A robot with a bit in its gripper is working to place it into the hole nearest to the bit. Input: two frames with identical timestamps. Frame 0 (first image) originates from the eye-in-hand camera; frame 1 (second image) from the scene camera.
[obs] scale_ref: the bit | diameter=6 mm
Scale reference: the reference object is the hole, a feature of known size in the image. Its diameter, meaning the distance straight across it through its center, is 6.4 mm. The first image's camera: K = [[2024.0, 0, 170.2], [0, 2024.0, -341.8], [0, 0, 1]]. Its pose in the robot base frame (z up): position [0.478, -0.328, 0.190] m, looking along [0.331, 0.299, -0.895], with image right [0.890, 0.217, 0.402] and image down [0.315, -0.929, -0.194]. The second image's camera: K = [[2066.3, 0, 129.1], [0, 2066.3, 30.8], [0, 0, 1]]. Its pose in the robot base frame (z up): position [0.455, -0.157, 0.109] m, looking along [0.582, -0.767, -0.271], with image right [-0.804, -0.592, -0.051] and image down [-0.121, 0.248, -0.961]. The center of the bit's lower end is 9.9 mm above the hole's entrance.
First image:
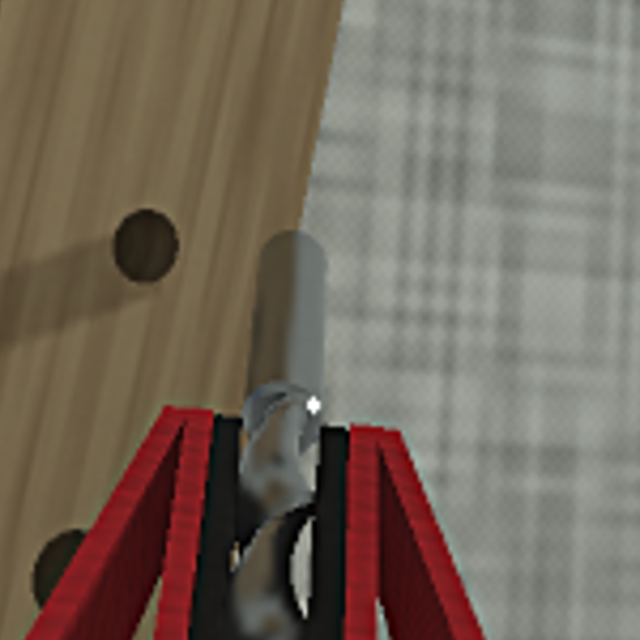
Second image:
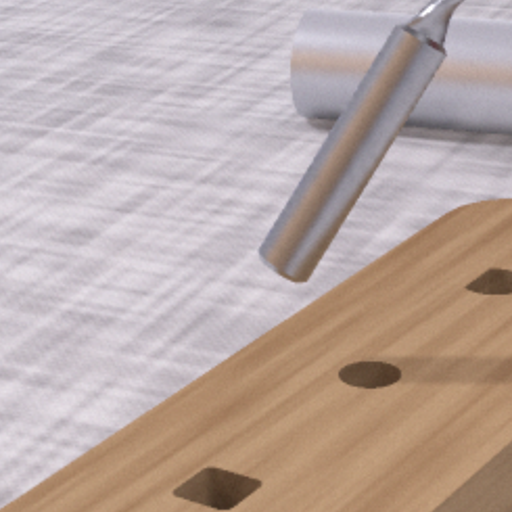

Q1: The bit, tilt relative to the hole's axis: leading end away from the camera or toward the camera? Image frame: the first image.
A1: away

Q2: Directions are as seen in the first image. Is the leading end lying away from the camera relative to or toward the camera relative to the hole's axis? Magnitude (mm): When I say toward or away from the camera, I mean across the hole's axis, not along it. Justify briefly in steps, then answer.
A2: The first image: leading end at [293, 260], hole at [145, 246]
The second image: leading end at [279, 270], hole at [370, 374]
Let g be the gap along the axis, d the offset away from the first image's camera, and s the offset downward in the first image
s ≈ -0.8 mm
In the first image it looks 12.7 mm out along the axis: 0.4 g + 0.92 d = 12.7
In the second image it looks 10.5 mm out along the axis: 0.9 g + 0.19 d + 0.38 s = 10.5
Solving: g = 10.0 mm, d = 9.5 mm
=> away, 9.5 mm

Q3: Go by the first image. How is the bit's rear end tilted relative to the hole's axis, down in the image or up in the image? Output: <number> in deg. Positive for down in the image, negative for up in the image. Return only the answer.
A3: 24
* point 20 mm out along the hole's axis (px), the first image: [243, 262]
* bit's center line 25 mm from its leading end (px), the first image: [283, 402]
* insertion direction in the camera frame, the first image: [-0.40, 0.19, 0.89]
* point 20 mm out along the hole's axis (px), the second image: [366, 188]
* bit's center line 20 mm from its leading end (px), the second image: [382, 103]
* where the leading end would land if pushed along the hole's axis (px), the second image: [282, 359]
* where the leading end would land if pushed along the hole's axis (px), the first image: [243, 252]
